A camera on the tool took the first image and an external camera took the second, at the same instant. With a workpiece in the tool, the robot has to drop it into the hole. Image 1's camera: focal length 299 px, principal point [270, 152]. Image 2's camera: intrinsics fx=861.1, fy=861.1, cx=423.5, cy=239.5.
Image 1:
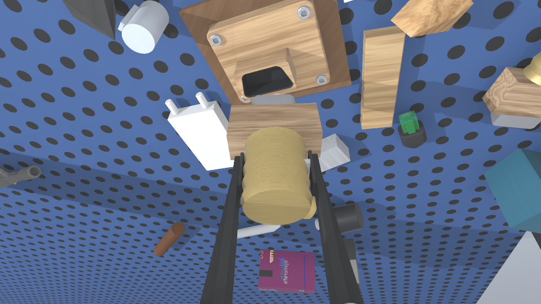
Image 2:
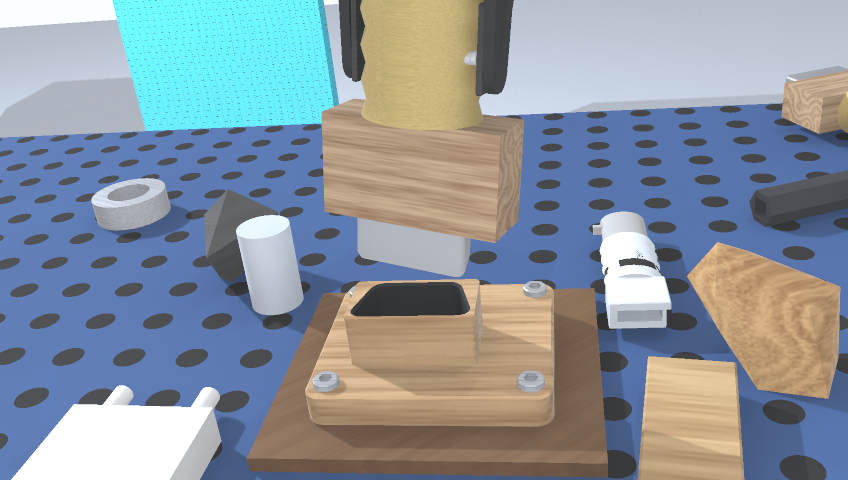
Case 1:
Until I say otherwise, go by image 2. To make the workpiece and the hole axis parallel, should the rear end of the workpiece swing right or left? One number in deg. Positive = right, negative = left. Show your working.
Tip at [419, 257]
50 mm back along its center line: [422, 60]
If it were straight, that would be at [397, 65]
The difference has a component of 25.7 px right
At about 4.33 px/mm, that's 25.7 / 4.33 = 5.9 mm
Its rear end leans asin(5.9 / 50) = 7° that way, so its tip points left
Final answer: -7

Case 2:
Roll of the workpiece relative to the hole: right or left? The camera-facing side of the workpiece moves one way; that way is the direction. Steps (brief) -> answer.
Across its tip, its midline runs from [372, 247] to [469, 267]
Matched to the hole, that would run from [367, 253] to [473, 261]
So it's rolled about 17° left
Final answer: Left

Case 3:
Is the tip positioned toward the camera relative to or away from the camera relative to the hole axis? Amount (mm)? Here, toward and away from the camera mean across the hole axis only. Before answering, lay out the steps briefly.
Image 2: tip at [419, 257], hole at [412, 298]
Image 1: tip at [273, 104], hole at [264, 82]
Let g be the gap along the axis, d the offset away from image 2's camera, and s the offset to the right in image 2
s ≈ 3.1 mm
In image 2 it looks 10.2 mm out along the axis: 0.86 g + 0.5 d = 10.2
In image 1 it looks 12.3 mm out along the axis: 0.6 g - 0.64 d - 0.48 s = 12.3
Solving: g = 15.8 mm, d = -6.7 mm
Final answer: 6.7 mm toward

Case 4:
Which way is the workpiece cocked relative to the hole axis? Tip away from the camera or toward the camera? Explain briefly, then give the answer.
If it were straight, the workpiece would be seen about 62° from end-on
It's seen about 67° from end-on
Its rear end leans 67 - 62 = 5° away from the camera, so its tip points toward the camera
Final answer: Toward

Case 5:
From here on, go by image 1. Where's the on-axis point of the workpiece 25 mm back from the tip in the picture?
[274, 131]

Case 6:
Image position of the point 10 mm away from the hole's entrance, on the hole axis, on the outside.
[263, 92]

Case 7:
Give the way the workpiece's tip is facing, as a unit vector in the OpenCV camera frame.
[-0.01, -0.68, 0.73]

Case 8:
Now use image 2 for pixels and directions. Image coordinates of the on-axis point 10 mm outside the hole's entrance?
[408, 266]

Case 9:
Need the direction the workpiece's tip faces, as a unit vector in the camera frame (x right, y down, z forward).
[-0.01, 0.93, 0.38]

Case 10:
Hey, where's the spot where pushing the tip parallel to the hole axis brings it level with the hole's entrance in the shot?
[426, 310]

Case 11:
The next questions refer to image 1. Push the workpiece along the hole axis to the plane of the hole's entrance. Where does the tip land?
[275, 88]
